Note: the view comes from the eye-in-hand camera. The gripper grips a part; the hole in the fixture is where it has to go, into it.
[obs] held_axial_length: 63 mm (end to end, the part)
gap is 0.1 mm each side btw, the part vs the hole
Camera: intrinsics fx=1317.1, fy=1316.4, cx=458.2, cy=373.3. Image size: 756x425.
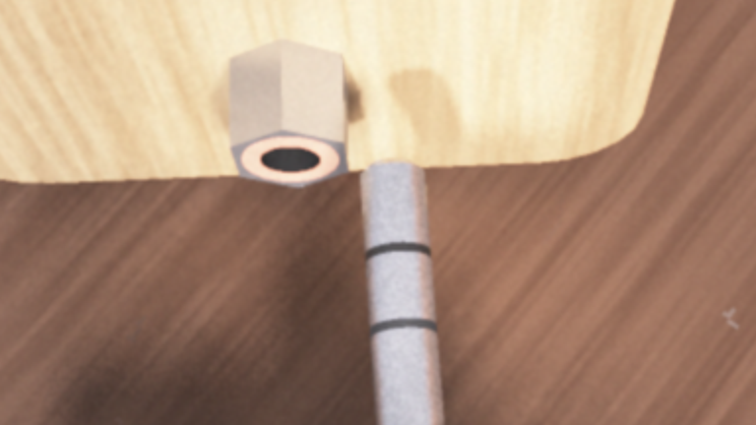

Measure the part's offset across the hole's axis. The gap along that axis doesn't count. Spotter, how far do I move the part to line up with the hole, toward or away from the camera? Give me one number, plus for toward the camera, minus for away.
-11.1 mm

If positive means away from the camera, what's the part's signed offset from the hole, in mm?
-11.1 mm

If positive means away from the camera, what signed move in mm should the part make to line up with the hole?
+11.1 mm

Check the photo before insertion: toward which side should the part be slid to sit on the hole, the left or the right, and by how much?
The left, 10.3 mm

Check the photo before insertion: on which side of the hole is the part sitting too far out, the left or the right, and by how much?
The right, 10.3 mm

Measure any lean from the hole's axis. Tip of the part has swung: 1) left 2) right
1

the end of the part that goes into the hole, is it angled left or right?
left

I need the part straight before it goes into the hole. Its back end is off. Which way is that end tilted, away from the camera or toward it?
Away from the camera.

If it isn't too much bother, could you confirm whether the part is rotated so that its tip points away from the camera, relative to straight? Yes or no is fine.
No
